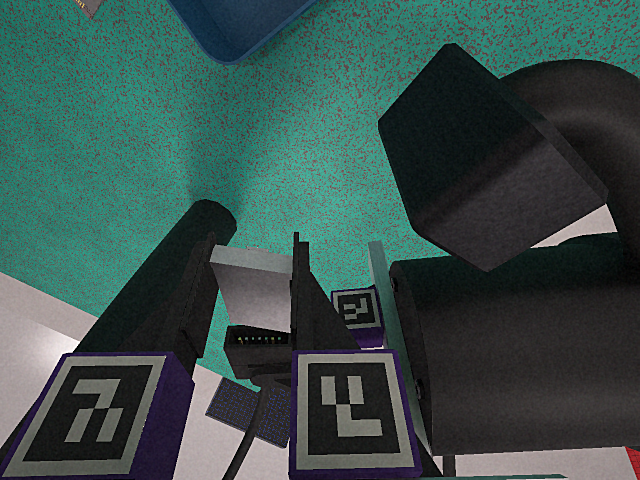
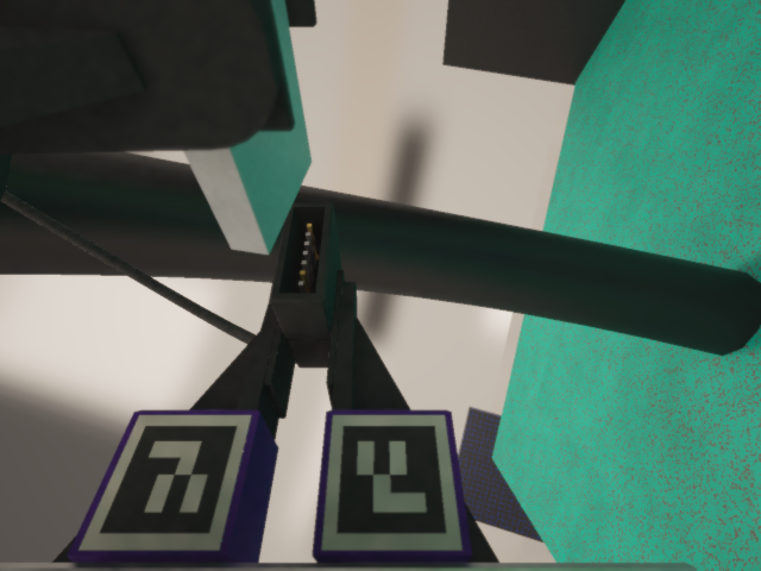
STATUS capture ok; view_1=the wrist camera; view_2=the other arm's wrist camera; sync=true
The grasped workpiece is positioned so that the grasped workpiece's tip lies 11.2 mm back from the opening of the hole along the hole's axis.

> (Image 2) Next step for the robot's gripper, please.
Twist the grasped workpiece 11.0 deg counterclockwise, as seen from its rear end. Move the grasped workpiece 2.2 mm right and 2.1 mm to the far side. Then push it straight in.
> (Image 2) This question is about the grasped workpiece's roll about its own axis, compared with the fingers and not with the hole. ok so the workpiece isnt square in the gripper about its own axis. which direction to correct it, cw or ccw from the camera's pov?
ccw
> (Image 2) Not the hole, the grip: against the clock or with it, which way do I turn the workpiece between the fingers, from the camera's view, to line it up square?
against
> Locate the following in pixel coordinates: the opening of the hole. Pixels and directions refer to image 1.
(259, 336)
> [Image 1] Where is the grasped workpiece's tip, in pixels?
(263, 321)
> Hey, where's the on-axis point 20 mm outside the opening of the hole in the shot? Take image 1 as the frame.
(250, 298)
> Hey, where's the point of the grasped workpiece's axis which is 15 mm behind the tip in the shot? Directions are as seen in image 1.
(257, 289)
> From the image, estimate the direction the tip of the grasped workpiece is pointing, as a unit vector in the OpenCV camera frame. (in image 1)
[-0.03, 0.69, 0.73]
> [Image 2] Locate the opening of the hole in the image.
(303, 246)
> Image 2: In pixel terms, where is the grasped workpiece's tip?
(276, 203)
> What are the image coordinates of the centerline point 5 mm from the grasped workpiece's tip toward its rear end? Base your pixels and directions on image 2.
(266, 170)
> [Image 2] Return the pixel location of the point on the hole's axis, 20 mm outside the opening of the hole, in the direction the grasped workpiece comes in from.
(274, 125)
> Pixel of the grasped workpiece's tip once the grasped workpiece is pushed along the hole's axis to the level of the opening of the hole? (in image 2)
(292, 259)
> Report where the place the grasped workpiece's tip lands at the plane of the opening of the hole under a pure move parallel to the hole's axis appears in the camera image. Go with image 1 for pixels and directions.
(267, 340)
